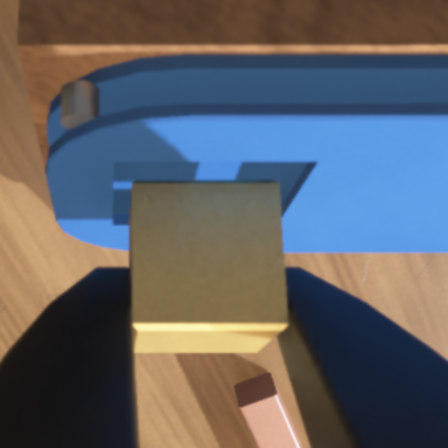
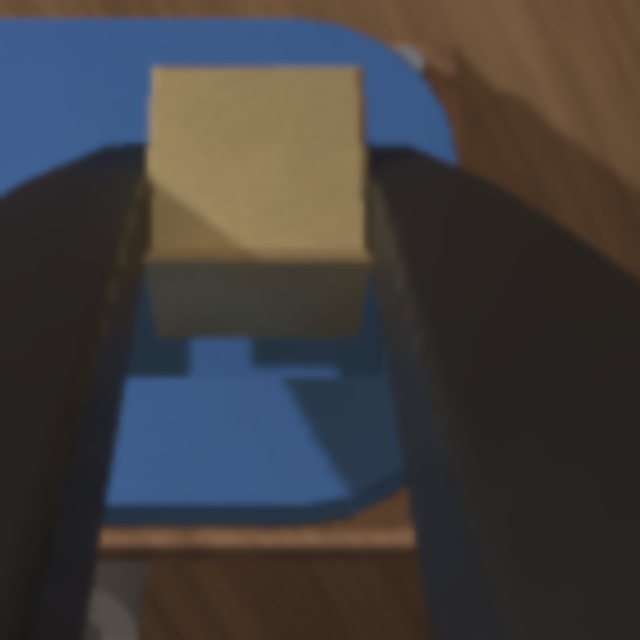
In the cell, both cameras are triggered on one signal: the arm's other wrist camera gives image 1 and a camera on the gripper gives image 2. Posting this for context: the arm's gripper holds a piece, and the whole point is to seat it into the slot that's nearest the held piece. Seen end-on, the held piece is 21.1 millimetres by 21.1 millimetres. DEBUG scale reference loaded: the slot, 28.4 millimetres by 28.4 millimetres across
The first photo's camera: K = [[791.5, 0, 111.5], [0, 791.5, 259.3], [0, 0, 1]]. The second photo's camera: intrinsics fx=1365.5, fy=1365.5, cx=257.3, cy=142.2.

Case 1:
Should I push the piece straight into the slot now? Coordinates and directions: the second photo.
Yes. It's lined up and straight, so push it straight in.
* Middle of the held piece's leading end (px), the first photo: [197, 203]
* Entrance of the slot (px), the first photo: [204, 197]
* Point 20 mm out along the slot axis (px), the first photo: [208, 323]
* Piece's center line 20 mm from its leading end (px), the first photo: [201, 330]
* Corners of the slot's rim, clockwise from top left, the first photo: [113, 161], [318, 161], [277, 225], [112, 225]
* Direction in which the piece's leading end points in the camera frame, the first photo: [0.00, -0.96, 0.27]
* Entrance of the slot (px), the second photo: [248, 254]
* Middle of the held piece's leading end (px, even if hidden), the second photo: [257, 250]
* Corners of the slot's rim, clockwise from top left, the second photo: [125, 141], [372, 141], [383, 377], [112, 377]
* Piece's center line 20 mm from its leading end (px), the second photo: [257, 164]
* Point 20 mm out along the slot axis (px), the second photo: [247, 169]
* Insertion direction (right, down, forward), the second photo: [0.00, 0.49, 0.87]
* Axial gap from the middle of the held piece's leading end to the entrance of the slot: 1.0 mm
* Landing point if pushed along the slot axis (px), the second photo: [257, 254]
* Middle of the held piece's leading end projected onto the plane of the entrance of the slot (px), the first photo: [197, 197]
